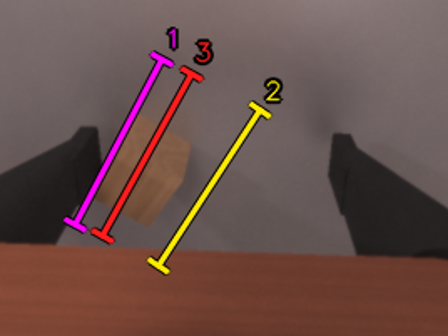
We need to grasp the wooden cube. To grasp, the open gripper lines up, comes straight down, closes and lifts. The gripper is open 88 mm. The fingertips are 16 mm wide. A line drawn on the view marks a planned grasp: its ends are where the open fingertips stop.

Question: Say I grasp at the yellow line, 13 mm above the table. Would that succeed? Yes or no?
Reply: No
